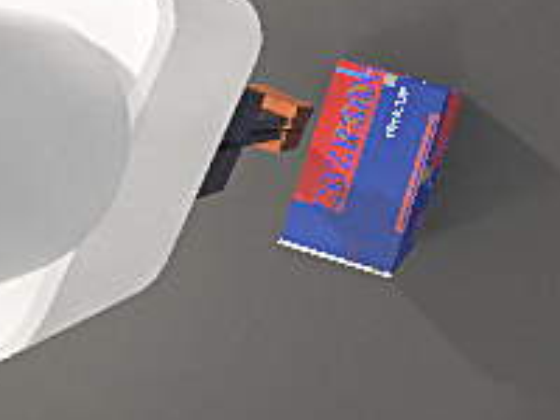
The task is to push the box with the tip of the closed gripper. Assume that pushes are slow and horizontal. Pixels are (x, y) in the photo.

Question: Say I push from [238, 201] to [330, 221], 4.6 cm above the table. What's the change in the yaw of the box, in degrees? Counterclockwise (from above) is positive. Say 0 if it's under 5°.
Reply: 27
